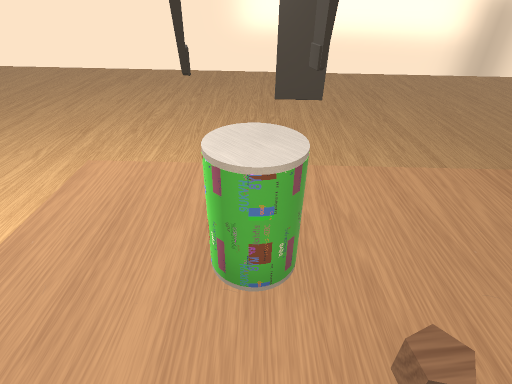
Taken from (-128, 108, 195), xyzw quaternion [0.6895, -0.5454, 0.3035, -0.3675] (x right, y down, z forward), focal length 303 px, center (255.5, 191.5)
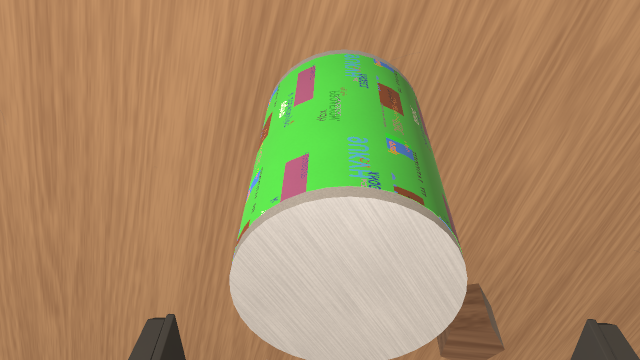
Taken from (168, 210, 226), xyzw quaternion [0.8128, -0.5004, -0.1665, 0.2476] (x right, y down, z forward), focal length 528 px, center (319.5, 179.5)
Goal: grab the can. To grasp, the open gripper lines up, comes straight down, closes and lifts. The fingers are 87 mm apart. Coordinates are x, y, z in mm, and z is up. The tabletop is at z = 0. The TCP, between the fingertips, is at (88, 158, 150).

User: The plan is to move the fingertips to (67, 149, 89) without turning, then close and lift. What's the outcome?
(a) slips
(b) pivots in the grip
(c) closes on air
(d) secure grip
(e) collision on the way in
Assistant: d

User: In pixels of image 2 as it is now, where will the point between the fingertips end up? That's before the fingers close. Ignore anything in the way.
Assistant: (356, 233)

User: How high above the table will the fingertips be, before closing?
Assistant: 89 mm
